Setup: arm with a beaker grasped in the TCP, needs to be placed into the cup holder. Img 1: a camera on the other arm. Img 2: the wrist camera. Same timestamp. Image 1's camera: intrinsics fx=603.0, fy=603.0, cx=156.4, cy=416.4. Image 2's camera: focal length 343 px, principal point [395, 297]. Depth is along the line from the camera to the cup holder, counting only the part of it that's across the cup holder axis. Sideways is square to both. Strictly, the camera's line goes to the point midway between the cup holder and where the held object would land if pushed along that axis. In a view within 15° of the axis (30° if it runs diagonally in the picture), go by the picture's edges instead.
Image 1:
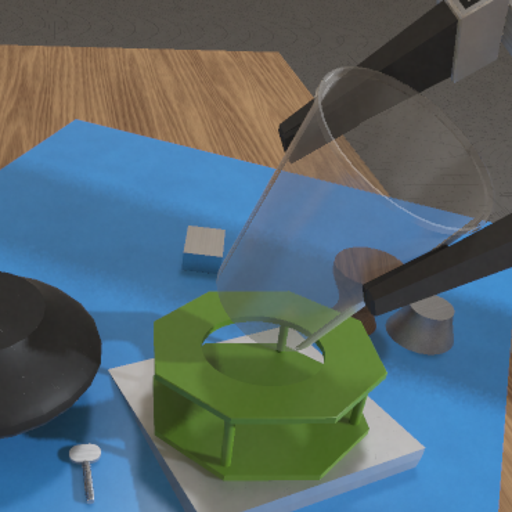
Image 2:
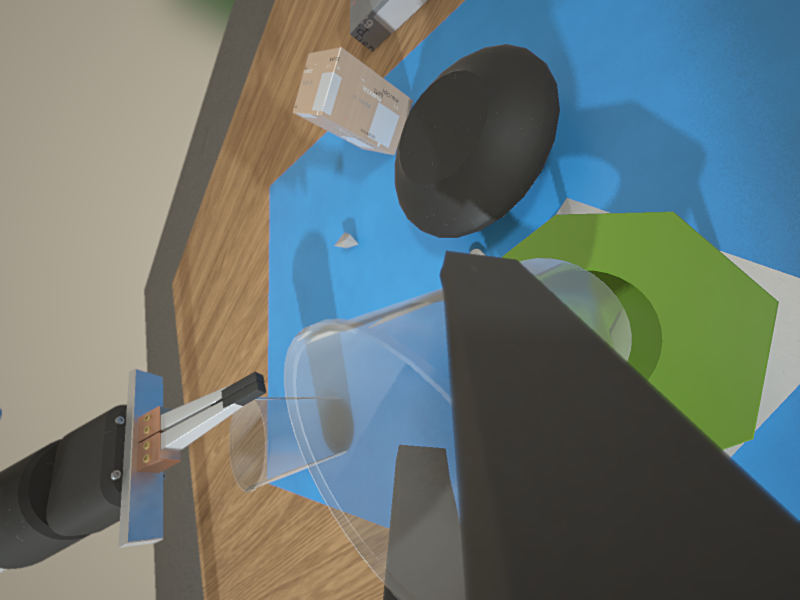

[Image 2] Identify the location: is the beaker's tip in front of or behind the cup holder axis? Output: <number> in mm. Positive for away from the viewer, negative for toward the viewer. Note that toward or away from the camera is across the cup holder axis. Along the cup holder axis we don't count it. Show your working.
Image 2: tip at [545, 328], cup holder at [575, 335]
Image 1: tip at [270, 299], cup holder at [262, 348]
Let g be the gap along the axis, d the offset away from image 2's camera, and s the offset downward in image 2
s ≈ 2.2 mm
In image 2 it looks 9.6 mm out along the axis: 0.27 g + 0.96 d - 0.02 s = 9.6
In image 1 it looks 21.8 mm out along the axis: 0.83 g - 0.4 d - 0.38 s = 21.8
Solving: g = 28.3 mm, d = 2.1 mm
Answer: 2.1
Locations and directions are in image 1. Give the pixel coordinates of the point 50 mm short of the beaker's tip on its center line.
[340, 222]
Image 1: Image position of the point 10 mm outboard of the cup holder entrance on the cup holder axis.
[265, 330]
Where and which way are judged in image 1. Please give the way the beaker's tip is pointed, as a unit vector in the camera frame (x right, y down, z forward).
[-0.37, 0.43, 0.82]
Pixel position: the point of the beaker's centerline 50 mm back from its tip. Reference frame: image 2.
[474, 395]
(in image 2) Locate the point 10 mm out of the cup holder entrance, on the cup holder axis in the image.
[568, 331]
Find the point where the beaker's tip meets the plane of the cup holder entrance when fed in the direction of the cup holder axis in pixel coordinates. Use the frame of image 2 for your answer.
[567, 337]
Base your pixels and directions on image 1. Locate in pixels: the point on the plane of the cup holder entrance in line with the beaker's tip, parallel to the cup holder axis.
[262, 352]
